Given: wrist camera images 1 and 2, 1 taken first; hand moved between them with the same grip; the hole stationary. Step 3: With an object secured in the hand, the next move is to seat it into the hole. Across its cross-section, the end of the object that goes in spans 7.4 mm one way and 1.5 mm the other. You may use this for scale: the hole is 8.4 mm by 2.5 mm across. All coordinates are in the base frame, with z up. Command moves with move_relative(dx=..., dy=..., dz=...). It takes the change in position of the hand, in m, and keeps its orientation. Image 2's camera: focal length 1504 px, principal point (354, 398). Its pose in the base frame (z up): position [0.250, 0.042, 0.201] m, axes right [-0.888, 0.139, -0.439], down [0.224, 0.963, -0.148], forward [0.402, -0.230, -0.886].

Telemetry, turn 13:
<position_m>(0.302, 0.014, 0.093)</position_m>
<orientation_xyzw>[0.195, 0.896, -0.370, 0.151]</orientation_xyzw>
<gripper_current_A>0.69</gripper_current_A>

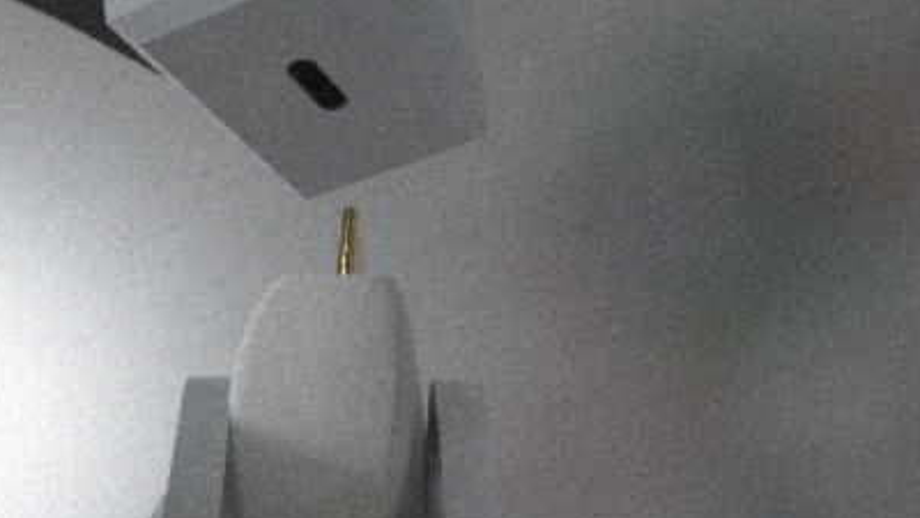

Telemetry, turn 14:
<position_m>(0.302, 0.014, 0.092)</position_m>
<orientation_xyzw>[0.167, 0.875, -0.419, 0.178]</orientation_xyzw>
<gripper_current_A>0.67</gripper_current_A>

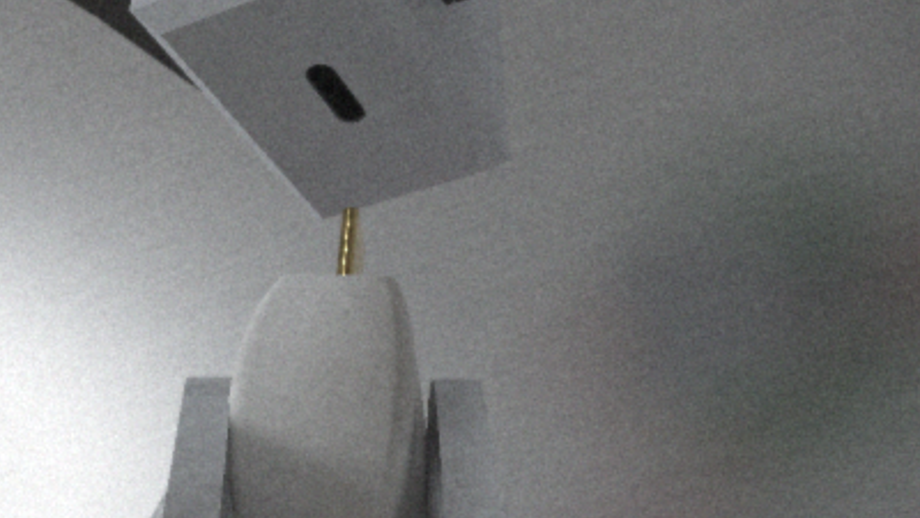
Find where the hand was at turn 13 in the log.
(0.302, 0.014, 0.093)
